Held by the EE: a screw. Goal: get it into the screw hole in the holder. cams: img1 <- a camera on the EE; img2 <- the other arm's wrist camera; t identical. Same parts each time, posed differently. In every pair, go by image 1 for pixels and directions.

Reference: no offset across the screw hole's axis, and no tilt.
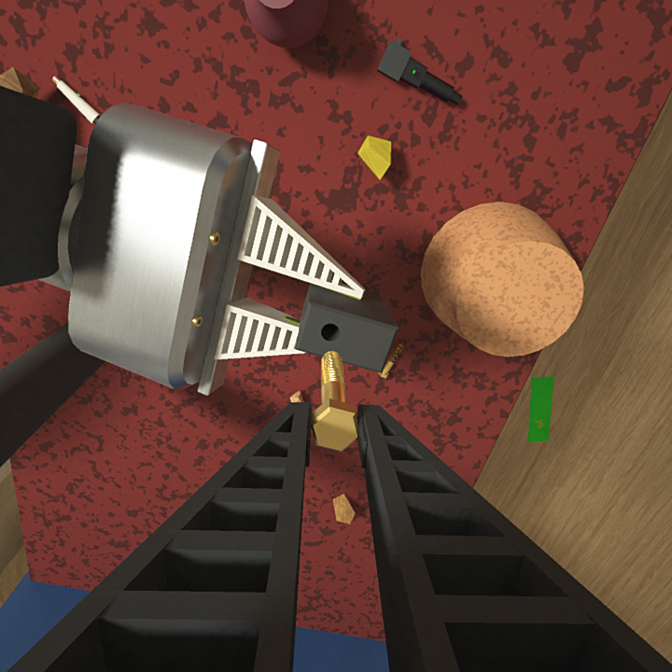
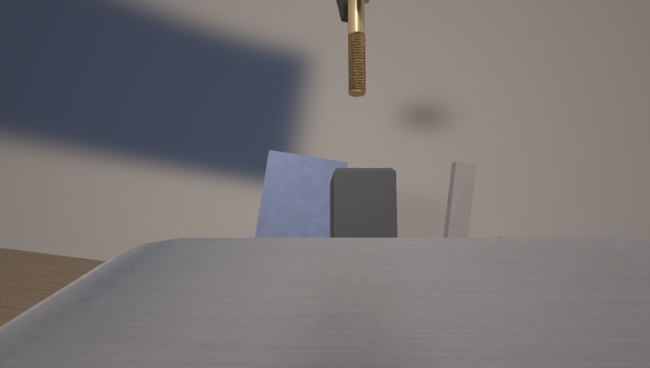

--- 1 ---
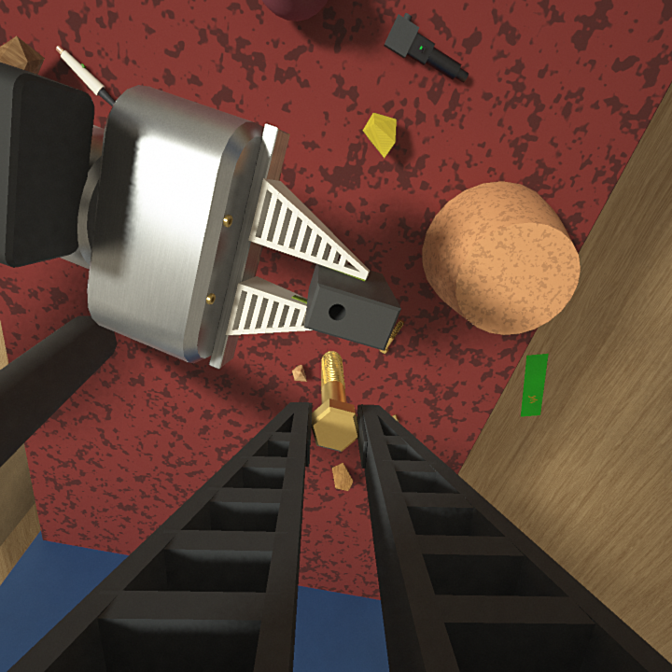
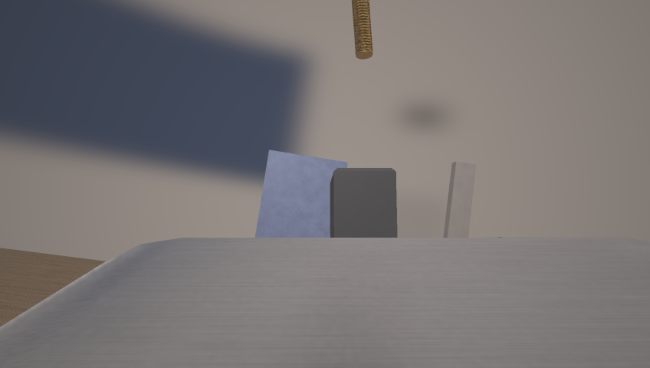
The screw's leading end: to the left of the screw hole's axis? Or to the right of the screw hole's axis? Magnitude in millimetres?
Left, 3 mm

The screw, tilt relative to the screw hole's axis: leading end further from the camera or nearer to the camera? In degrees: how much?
Further, 3.7°

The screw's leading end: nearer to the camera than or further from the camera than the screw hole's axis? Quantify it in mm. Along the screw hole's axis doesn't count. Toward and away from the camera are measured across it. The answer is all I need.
Further, 1 mm
